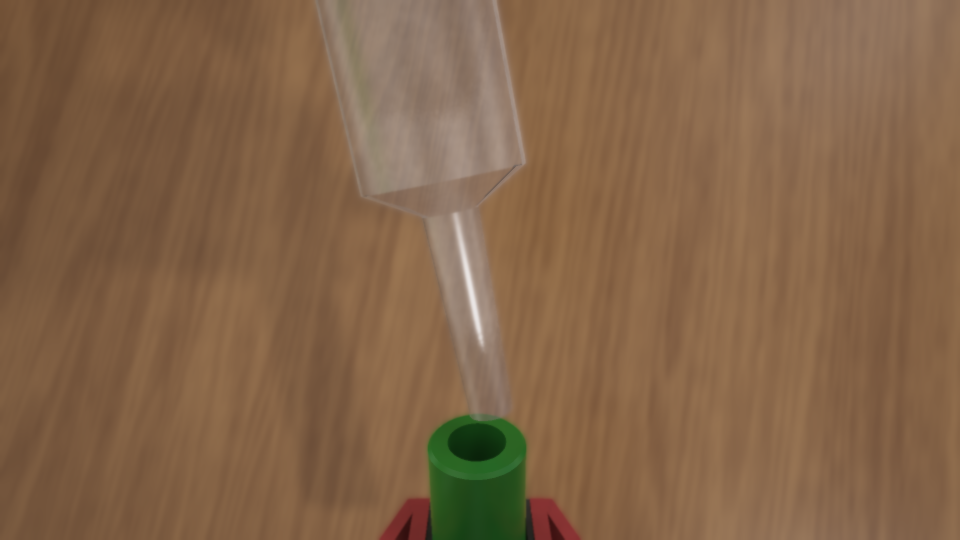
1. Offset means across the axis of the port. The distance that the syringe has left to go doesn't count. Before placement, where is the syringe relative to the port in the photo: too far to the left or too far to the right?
It's too far to the right.
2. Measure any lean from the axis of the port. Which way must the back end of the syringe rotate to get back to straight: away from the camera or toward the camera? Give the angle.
Toward the camera, 12.5°
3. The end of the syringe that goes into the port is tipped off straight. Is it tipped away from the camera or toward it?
toward
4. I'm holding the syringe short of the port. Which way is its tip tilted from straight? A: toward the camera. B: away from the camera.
A
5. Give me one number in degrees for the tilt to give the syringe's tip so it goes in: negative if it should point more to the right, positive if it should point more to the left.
+10.3°
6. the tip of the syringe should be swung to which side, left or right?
left
